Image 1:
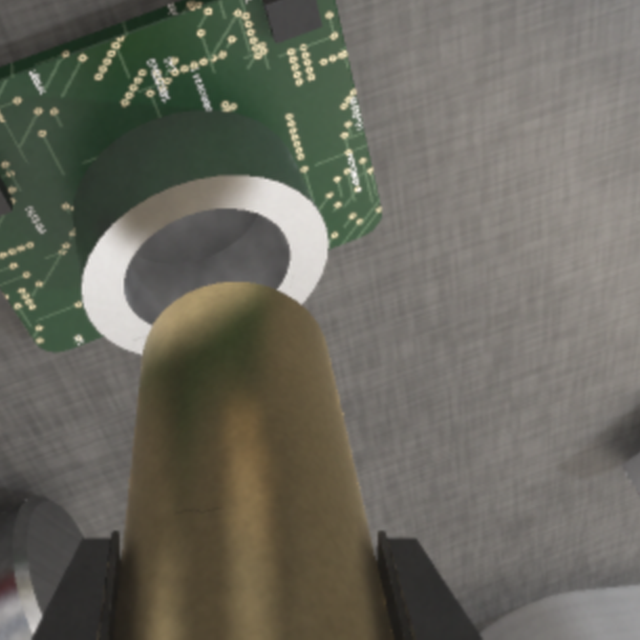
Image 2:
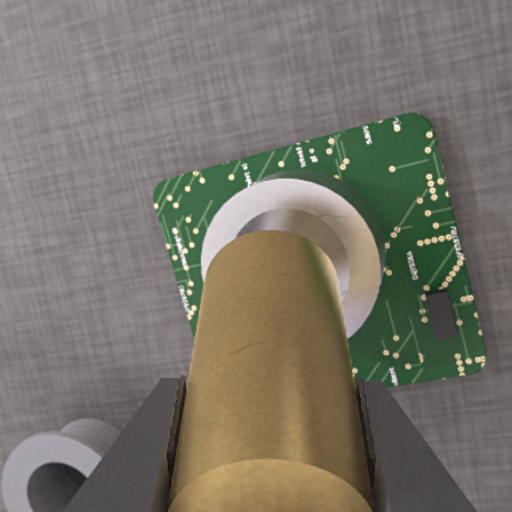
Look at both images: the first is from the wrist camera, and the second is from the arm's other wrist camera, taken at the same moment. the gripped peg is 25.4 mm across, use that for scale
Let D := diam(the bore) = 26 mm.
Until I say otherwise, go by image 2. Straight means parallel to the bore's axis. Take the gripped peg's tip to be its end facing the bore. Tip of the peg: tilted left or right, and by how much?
Left by 12.5°
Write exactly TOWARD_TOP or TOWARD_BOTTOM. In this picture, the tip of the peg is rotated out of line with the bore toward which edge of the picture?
TOWARD_TOP
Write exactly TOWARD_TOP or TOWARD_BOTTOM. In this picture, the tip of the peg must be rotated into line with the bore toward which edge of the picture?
TOWARD_BOTTOM
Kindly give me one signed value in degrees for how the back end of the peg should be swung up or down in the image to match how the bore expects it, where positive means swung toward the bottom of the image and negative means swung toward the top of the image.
-15.3°
